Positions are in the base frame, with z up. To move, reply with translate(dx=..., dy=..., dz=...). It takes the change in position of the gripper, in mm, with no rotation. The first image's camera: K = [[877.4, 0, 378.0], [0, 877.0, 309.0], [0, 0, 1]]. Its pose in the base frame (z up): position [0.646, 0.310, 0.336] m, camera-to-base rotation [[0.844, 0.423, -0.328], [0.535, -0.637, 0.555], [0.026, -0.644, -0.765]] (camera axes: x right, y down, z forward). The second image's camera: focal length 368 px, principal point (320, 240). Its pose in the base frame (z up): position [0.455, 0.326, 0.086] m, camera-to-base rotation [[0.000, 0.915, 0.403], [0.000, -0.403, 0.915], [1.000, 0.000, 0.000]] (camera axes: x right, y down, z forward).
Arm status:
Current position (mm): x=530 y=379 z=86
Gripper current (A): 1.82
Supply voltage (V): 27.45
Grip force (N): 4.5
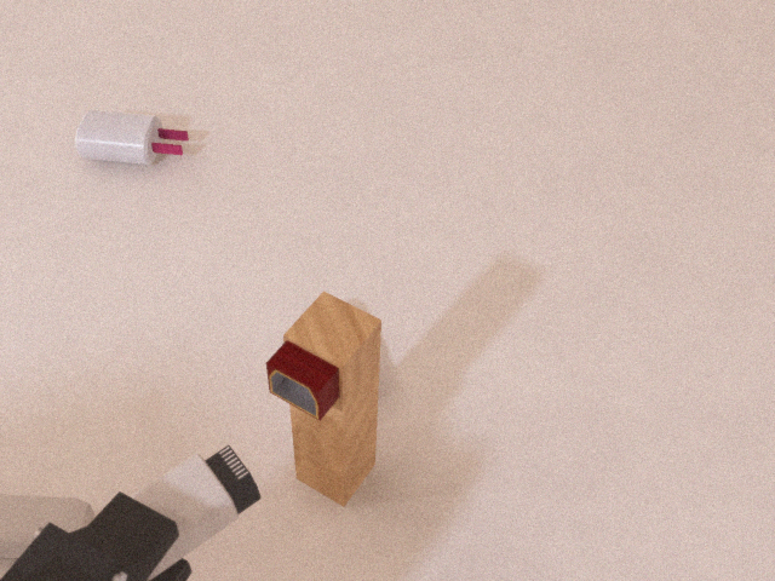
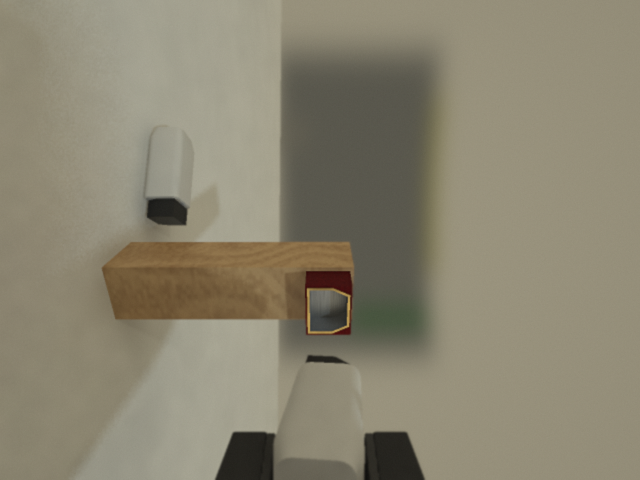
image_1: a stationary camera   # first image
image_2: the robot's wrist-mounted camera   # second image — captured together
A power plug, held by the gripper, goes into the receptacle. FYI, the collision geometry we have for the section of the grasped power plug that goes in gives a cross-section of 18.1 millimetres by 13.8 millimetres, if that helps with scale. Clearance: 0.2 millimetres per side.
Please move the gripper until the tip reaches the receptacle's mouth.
translate(dx=-4, dy=33, dz=0)
